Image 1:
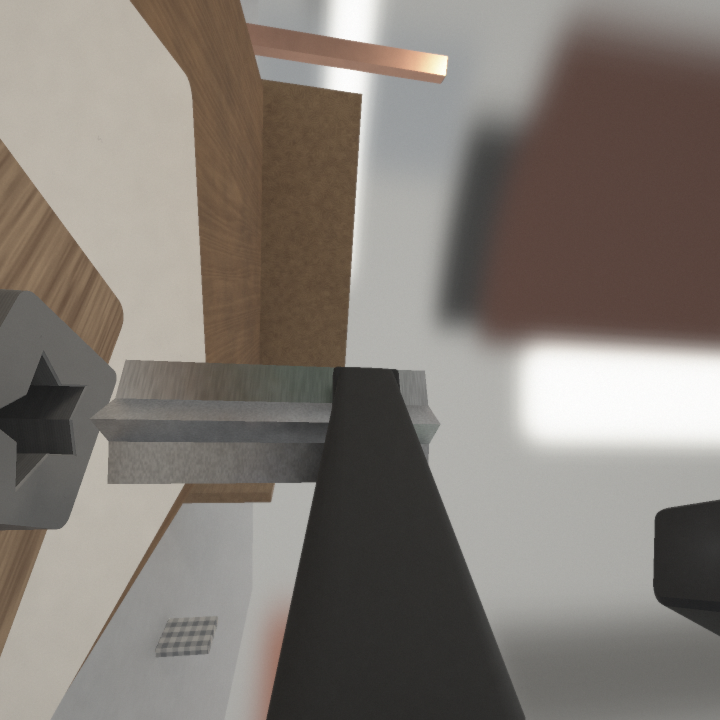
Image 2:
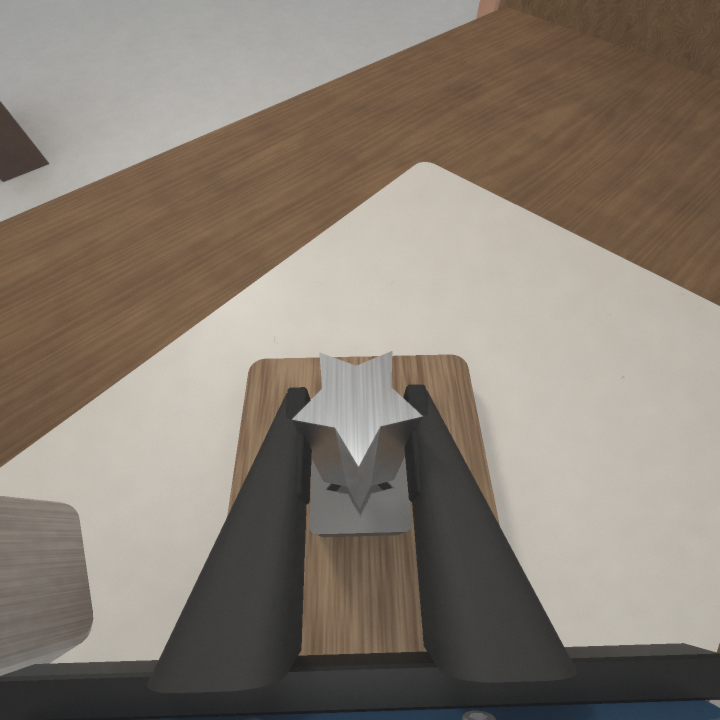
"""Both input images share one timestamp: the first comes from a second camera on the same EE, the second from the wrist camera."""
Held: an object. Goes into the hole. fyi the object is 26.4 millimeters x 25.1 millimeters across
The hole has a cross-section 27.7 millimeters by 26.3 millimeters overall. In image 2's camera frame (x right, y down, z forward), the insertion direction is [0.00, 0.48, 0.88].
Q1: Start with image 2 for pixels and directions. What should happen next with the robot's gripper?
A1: It's lined up and straight, so guide it straight in.
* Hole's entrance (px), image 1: [46, 419]
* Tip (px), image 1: [127, 420]
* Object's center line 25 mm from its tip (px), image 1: [240, 421]
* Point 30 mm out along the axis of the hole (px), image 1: [189, 421]
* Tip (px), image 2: [358, 469]
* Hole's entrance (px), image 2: [359, 477]
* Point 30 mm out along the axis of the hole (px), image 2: [359, 461]
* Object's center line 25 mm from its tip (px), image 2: [358, 452]
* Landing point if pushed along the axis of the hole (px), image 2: [358, 477]
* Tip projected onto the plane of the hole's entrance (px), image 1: [46, 418]
